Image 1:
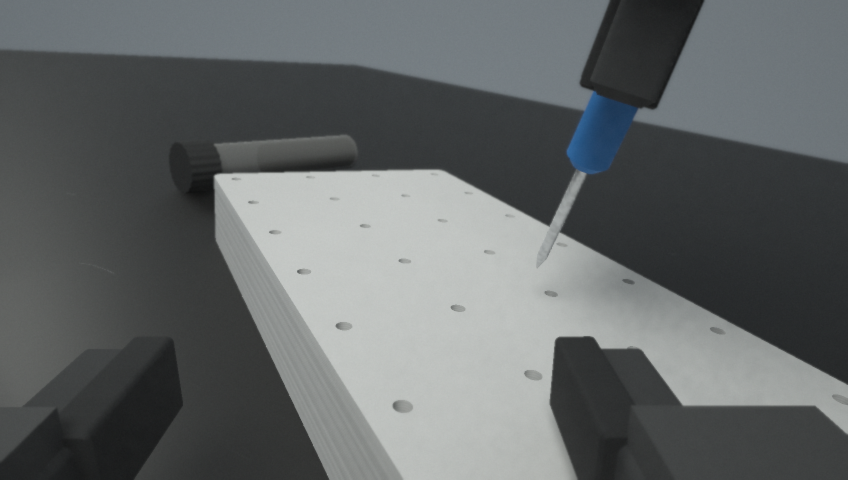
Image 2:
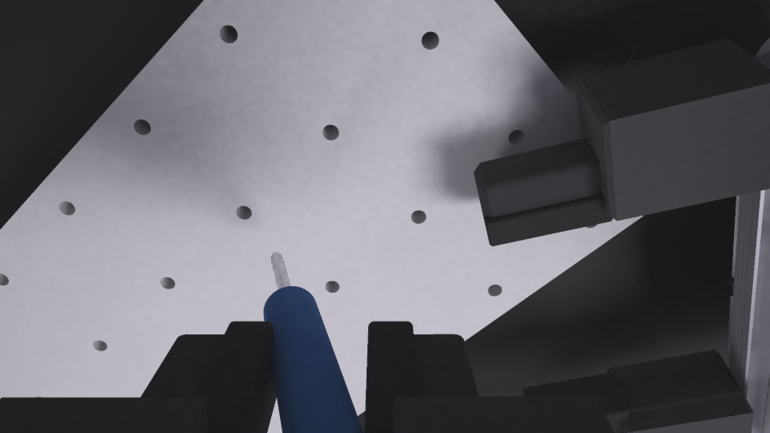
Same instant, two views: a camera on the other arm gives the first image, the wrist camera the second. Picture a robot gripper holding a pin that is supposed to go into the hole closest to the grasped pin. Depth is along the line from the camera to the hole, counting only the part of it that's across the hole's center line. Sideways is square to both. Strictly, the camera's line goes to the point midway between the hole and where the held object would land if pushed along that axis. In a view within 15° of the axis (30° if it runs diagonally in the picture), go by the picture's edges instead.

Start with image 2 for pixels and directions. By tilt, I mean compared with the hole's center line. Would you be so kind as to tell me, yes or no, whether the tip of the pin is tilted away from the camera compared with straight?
Yes
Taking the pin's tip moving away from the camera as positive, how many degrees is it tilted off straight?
16°
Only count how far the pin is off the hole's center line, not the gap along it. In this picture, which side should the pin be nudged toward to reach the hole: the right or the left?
It should be nudged toward the left.
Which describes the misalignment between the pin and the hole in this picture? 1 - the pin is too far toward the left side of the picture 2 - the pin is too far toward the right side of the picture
2
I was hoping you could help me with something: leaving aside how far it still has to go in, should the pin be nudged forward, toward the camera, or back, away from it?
forward
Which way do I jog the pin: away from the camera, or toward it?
toward
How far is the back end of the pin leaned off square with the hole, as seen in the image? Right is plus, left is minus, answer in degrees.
9°
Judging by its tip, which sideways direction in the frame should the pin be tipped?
Right
